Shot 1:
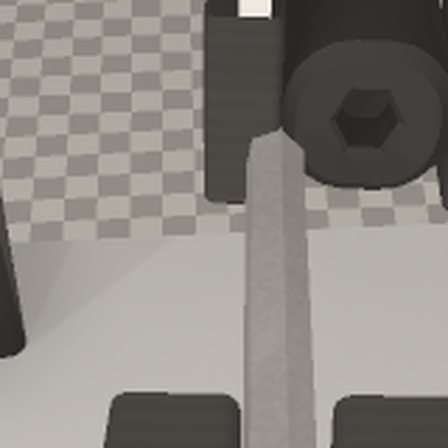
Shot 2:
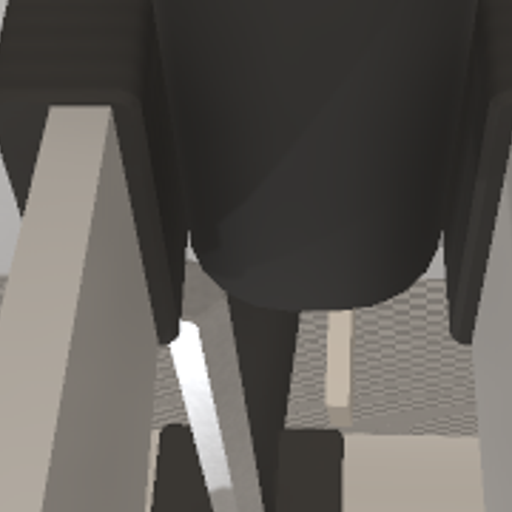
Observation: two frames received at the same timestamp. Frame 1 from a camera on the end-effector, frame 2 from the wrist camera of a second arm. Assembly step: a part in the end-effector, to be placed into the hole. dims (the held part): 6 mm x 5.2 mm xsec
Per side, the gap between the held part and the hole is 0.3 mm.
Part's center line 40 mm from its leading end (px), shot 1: (278, 410)
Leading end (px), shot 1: (274, 156)
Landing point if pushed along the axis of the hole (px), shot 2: (182, 231)
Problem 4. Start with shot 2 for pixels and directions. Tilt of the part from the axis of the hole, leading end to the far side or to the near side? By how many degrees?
Far side, 0.3°
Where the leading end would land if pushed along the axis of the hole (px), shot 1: (275, 115)
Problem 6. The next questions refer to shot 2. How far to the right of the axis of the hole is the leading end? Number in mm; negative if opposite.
-9.7
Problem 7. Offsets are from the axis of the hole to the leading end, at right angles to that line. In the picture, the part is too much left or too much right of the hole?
Too much left
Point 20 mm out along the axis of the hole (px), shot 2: (314, 350)
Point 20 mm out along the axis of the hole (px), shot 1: (373, 226)
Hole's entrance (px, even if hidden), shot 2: (313, 226)
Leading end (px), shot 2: (191, 289)
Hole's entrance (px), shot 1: (367, 123)
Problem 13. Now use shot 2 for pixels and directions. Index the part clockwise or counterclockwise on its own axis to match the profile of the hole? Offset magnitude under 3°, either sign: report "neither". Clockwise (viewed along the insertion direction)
Clockwise
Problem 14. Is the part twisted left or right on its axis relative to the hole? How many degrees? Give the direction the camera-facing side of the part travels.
Left, 19.8°
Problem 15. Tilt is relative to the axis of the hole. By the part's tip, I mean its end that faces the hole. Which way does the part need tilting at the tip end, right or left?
Right
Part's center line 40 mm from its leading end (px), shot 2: (232, 477)
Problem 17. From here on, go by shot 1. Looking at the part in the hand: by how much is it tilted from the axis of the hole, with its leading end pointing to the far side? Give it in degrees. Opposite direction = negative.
0.0
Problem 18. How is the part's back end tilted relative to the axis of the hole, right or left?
Right
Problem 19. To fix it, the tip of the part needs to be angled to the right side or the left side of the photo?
It needs to be angled to the right side.
